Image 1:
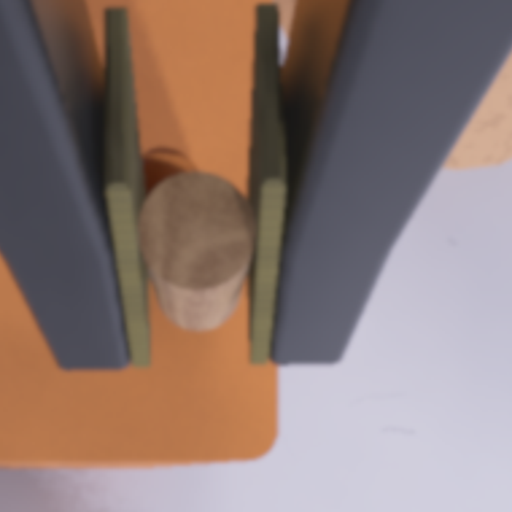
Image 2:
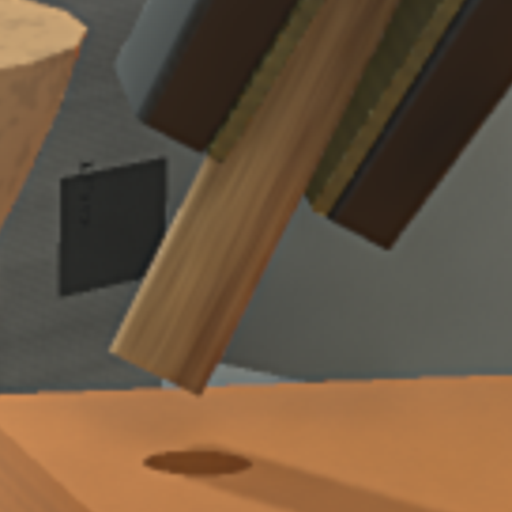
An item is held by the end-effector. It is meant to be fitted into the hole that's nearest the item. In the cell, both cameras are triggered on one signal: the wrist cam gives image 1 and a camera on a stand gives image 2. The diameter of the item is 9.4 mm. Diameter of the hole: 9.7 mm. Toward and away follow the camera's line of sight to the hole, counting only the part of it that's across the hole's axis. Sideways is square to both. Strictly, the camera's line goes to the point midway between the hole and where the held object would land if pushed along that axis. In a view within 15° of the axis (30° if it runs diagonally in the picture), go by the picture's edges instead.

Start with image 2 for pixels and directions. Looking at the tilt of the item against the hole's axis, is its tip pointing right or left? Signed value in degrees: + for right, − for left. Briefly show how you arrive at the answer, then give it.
Tip at [155, 373]
30 mm back along its center line: [304, 75]
If it were straight, that would be at [163, 42]
The difference has a component of 143.2 px right
At about 11.12 px/mm, that's 143.2 / 11.12 = 12.9 mm
Its back end leans asin(12.9 / 30) = 25° that way, so its tip points left
Answer: -25
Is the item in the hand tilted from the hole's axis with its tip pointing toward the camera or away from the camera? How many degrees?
11° toward
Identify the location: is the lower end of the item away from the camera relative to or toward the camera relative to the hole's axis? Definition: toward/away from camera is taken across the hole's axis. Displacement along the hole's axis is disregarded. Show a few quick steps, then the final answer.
Image 2: tip at [155, 373], hole at [197, 463]
Image 1: tip at [198, 287], hole at [166, 190]
Let g be the gap along the axis, d the offset away from image 2's camera, and s the offset to the right in image 2
s ≈ -4.0 mm
In image 2 it looks 8.0 mm out along the axis: 0.97 g + 0.23 d = 8.0
In image 1 it looks 10.9 mm across the axis (down is positive): 0.77 d - 0.64 s = 10.9
Solving: g = 5.7 mm, d = 10.8 mm
Answer: away
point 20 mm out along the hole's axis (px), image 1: [253, 154]
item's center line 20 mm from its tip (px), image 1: [197, 268]
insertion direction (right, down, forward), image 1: [-0.46, -0.01, 0.89]
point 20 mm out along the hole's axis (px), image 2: [203, 240]
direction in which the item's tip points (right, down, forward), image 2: [-0.45, 0.89, 0.10]
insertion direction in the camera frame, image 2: [-0.01, 0.96, 0.28]
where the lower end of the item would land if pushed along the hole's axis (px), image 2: [153, 434]
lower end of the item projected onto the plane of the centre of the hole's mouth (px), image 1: [175, 294]
